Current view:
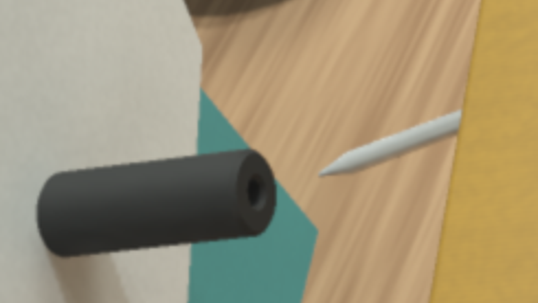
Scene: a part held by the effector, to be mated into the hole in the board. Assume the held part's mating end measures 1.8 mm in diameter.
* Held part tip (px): (318, 174)
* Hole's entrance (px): (257, 191)
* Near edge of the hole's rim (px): (249, 192)
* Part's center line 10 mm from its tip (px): (436, 131)
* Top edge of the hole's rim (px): (256, 177)
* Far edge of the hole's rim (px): (264, 191)
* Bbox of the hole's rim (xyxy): [249, 177, 264, 205]
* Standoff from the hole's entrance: 5 mm
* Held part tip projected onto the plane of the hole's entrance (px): (266, 181)
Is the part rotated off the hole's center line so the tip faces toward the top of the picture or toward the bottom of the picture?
Down
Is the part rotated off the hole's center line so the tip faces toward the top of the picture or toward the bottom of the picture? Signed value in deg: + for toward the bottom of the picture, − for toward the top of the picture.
13
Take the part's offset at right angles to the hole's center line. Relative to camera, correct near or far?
Near
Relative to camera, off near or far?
Far
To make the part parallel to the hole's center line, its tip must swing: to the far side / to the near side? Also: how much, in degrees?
Far side, 6°
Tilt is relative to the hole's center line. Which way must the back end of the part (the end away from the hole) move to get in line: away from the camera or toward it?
Toward it
